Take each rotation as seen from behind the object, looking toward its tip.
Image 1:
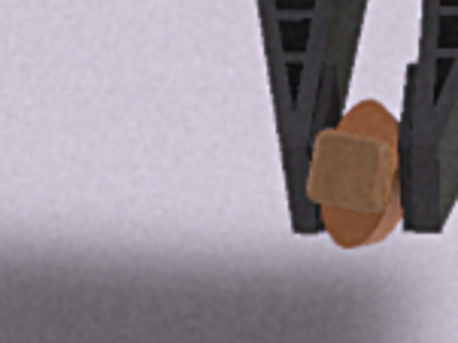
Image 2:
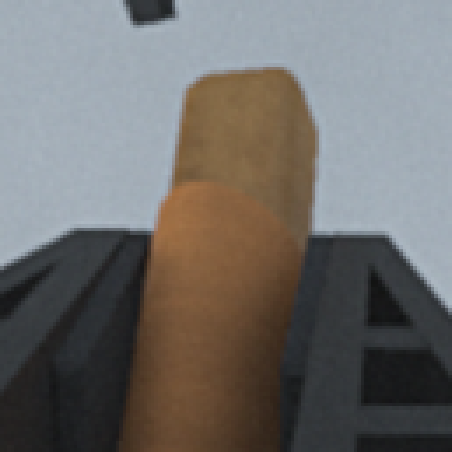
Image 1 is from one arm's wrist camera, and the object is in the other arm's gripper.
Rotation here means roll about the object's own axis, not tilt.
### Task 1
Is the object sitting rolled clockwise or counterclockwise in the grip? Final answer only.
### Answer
counterclockwise
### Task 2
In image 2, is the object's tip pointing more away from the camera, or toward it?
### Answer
away
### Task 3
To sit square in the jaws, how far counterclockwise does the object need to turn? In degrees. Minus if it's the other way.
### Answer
-11
